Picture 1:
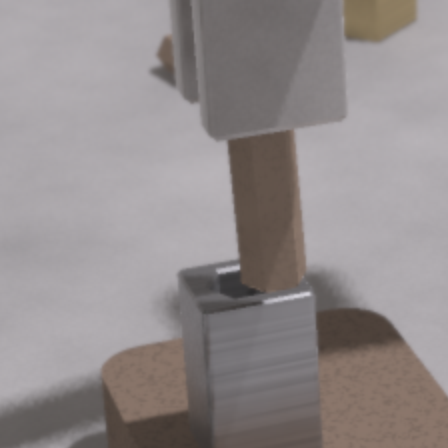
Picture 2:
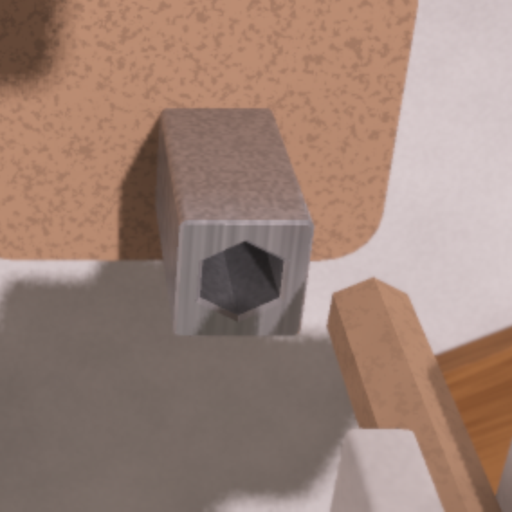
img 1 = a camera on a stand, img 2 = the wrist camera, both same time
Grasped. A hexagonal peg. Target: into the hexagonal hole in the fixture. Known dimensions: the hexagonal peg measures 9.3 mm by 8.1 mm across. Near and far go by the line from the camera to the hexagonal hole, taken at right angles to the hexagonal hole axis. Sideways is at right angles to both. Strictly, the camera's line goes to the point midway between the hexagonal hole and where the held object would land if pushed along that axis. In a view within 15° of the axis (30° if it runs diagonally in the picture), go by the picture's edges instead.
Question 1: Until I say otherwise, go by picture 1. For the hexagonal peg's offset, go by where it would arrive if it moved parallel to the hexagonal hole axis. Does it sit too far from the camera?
No.

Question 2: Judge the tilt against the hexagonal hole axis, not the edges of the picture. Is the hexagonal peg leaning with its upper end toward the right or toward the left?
Its upper end is leaning toward the left.

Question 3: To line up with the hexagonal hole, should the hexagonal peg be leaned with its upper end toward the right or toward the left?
Its upper end should be leaned toward the right.

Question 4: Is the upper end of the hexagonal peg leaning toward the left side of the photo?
Yes

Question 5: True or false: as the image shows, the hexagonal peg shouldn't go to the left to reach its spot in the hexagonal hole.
False

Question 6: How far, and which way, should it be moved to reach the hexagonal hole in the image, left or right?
4.2 mm left

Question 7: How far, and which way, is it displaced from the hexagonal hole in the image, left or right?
4.2 mm right
